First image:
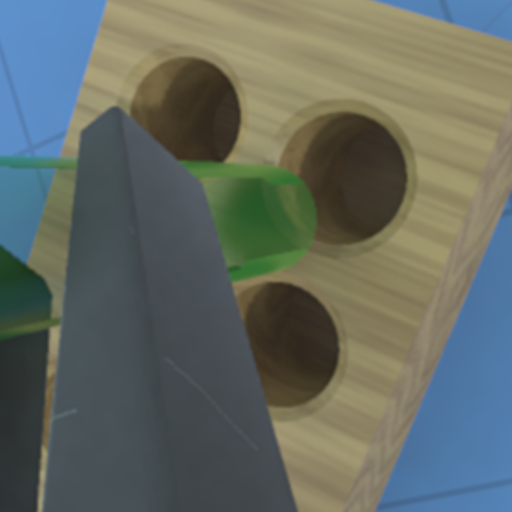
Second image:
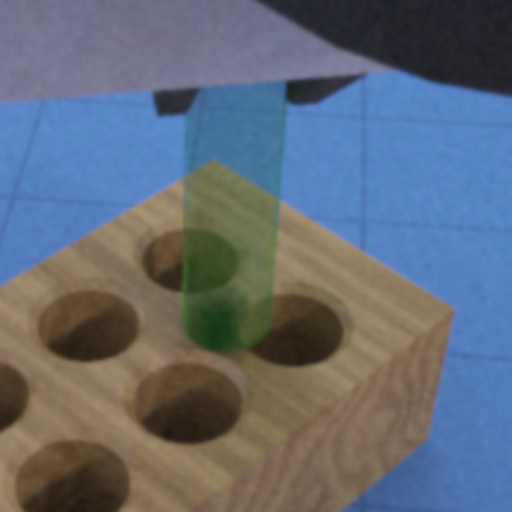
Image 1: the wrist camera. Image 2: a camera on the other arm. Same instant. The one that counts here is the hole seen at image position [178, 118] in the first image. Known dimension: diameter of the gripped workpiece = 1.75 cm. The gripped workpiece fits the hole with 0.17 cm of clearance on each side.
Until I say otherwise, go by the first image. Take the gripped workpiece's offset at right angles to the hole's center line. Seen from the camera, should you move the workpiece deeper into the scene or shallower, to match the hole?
Deeper
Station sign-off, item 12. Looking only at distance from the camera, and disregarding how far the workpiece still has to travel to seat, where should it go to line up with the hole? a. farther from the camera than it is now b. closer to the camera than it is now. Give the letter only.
a
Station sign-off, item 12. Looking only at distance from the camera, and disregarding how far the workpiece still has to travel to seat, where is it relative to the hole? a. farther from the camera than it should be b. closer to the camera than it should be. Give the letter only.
b
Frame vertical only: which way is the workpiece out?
Toward the bottom
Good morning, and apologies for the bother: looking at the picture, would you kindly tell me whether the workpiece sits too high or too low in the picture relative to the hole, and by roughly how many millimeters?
Too low, by 16.0 mm
